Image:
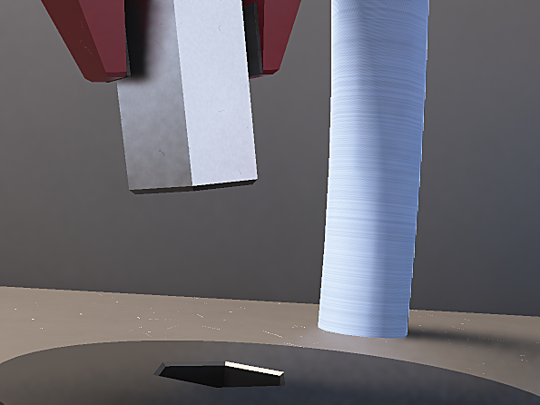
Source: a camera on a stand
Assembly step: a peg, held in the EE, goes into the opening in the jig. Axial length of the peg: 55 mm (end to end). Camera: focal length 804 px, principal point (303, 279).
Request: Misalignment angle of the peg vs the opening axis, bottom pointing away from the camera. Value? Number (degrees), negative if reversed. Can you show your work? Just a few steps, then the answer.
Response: If it were straight, the peg would be seen about 92° from end-on
It's seen about 88° from end-on
Its upper end leans 92 - 88 = 4° closer to the camera, so its bottom points farther from the camera
Answer: 4
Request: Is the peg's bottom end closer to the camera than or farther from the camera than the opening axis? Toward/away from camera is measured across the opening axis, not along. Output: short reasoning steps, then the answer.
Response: Bottom at (195, 188), opening at (221, 373)
Gap along the axis ≈ 45.3 mm
Pushed straight in, it lands at (179, 374)
Its miss has a component of 4.3 px closer to the camera
Scale that way ≈ 0.75 px/mm
Offset = 4.3 / 0.75 = 5.7 mm
Answer: closer
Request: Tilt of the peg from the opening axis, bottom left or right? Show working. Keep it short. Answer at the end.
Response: Bottom at (195, 188)
30 mm back along its center line: (182, 59)
If it were straight, that would be at (205, 61)
The difference has a component of 23.2 px left
At about 4.3 px/mm, that's 23.2 / 4.3 = 5.4 mm
Its upper end leans asin(5.4 / 30) = 10° that way, so its bottom points right
Answer: right
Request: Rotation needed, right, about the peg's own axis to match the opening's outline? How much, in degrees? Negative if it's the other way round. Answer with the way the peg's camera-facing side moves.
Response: -4
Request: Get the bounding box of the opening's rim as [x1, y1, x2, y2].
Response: [158, 362, 281, 386]
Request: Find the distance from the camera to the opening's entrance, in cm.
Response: 20.5 cm
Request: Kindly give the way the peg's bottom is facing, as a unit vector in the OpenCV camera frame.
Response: [0.08, 0.98, 0.16]
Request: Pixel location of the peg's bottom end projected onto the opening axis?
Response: (236, 193)
